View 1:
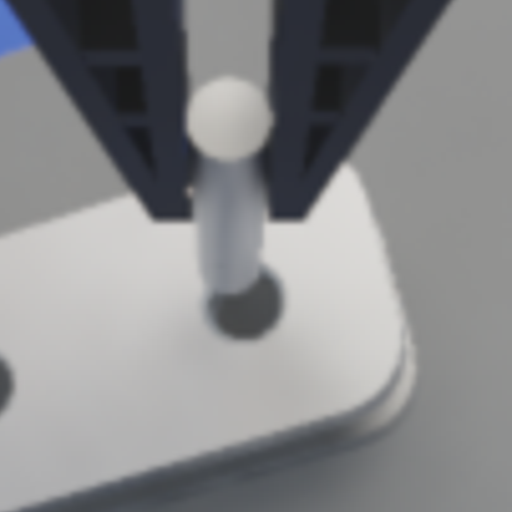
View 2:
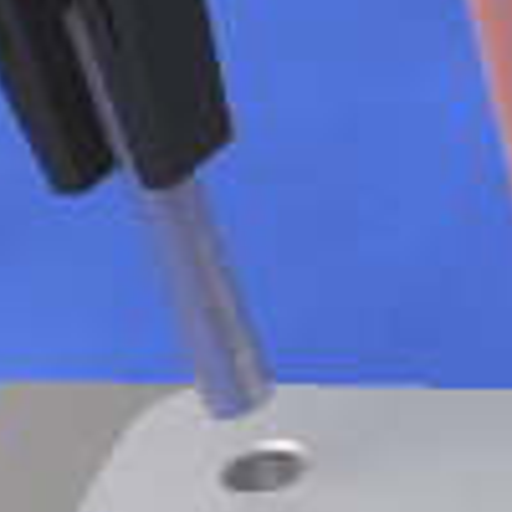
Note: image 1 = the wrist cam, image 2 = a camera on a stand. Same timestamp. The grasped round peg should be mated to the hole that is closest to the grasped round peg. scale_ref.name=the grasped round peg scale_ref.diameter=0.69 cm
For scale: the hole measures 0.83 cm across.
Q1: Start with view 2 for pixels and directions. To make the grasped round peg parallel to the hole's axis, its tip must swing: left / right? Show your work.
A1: Tip at [239, 402]
20 mm back along its center line: [174, 218]
If it were straight, that would be at [208, 221]
The difference has a component of 33.1 px left
At about 10.69 px/mm, that's 33.1 / 10.69 = 3.1 mm
Its upper end leans asin(3.1 / 20) = 9° that way, so its tip points right
Answer: left
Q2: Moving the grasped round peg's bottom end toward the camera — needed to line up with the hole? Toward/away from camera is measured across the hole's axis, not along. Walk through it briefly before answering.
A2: View 2: tip at [239, 402], hole at [263, 466]
View 1: tip at [228, 262], hole at [243, 301]
Let g be the gap along the axis, d the offset away from view 2's camera, and s the offset to the right in view 2
s ≈ -1.2 mm
In view 2 it looks 6.4 mm out along the axis: 0.86 g + 0.5 d = 6.4
In view 1 it looks 4.2 mm out along the axis: 0.33 g - 0.94 d - 0.03 s = 4.2
Solving: g = 8.3 mm, d = -1.5 mm
Answer: no
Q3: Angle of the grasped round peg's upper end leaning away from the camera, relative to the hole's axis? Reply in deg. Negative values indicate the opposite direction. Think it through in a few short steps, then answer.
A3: If it were straight, the grasped round peg would be seen about 60° from end-on
It's seen about 69° from end-on
Its upper end leans 69 - 60 = 9° away from the camera, so its tip points toward the camera
Answer: 9
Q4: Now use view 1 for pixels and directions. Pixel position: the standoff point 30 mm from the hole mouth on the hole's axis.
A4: [180, 216]
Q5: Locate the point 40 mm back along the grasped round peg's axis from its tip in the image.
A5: [228, 129]
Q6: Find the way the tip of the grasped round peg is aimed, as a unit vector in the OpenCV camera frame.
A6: [0.02, 0.13, 0.99]
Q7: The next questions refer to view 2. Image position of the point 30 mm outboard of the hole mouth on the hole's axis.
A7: [217, 196]
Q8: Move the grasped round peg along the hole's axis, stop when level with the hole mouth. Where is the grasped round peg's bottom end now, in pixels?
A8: [252, 476]
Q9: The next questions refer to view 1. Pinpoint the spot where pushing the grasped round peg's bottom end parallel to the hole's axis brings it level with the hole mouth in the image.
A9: [244, 284]
